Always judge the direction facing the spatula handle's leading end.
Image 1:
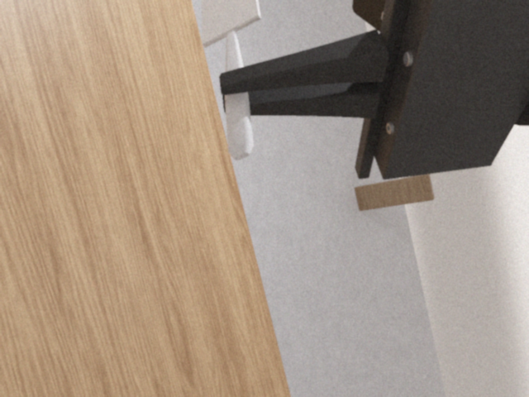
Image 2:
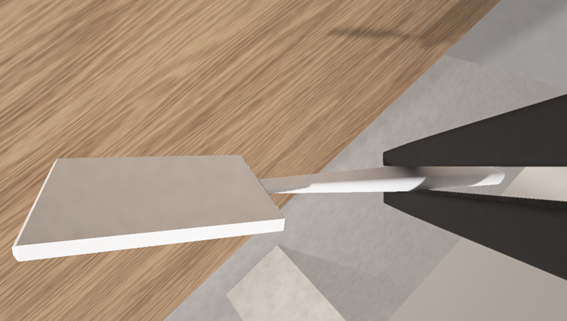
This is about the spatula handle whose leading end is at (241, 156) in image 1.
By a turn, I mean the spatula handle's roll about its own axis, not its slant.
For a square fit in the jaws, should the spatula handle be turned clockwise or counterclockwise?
Clockwise
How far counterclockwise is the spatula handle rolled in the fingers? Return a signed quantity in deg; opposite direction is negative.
24
